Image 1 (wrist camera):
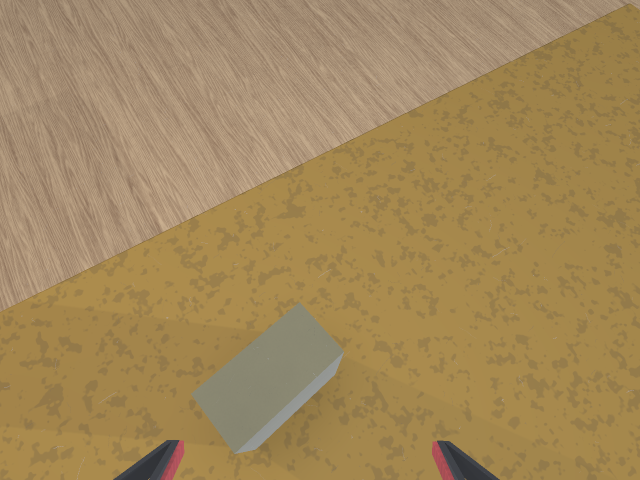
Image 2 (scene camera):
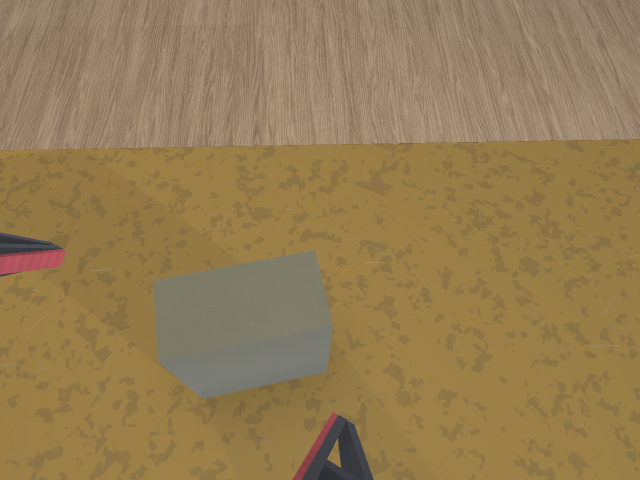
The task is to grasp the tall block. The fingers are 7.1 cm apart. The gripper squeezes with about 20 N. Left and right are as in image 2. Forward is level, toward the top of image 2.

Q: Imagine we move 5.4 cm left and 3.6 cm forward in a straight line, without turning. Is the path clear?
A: Yes
